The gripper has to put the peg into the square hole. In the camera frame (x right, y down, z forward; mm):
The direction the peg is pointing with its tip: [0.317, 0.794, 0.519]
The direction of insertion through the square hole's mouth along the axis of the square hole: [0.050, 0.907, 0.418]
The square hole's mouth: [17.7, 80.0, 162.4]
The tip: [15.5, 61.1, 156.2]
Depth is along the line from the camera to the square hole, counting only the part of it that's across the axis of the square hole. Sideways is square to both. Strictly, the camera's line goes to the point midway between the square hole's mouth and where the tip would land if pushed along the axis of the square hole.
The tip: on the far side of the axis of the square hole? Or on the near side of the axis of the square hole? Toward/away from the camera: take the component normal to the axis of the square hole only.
far side
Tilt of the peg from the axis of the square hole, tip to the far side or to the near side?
far side
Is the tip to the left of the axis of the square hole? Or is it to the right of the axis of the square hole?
left
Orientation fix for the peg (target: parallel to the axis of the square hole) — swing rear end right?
yes
